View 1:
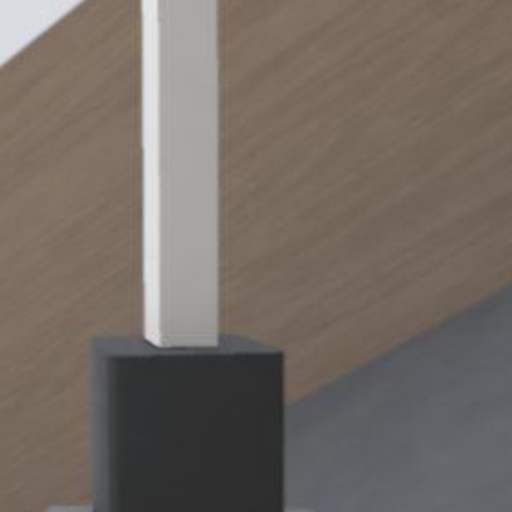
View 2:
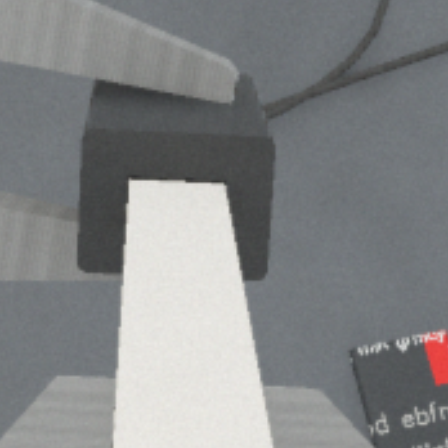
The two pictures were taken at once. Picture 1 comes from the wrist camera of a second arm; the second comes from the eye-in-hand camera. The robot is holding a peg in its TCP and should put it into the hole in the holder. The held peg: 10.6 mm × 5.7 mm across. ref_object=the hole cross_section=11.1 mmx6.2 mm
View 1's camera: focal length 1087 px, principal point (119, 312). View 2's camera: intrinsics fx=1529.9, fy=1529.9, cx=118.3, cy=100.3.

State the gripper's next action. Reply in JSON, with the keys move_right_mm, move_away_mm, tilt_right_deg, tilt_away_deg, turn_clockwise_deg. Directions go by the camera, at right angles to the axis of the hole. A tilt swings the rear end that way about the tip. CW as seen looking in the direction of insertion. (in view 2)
{"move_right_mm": 0.0, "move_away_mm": -0.1, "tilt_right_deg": 0, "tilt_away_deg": 0, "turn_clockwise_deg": 0}

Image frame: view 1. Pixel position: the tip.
(179, 341)

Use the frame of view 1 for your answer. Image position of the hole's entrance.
(179, 343)

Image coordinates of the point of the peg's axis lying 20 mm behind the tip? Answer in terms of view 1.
(179, 144)

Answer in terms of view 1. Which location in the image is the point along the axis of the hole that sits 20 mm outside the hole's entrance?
(177, 145)

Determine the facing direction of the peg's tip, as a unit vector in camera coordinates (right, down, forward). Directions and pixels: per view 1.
[0.01, 1.00, 0.06]

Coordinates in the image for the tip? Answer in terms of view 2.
(175, 206)

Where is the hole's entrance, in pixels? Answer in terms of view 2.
(175, 205)

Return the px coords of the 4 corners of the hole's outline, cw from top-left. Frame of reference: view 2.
(127, 176), (226, 181), (223, 234), (124, 229)

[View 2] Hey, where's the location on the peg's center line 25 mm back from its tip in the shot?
(179, 274)

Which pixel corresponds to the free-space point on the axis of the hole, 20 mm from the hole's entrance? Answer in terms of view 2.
(177, 257)

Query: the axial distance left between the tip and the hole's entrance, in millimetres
0.2

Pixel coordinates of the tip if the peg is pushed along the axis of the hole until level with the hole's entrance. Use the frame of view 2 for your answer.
(175, 206)

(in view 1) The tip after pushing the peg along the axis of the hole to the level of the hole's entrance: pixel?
(179, 343)
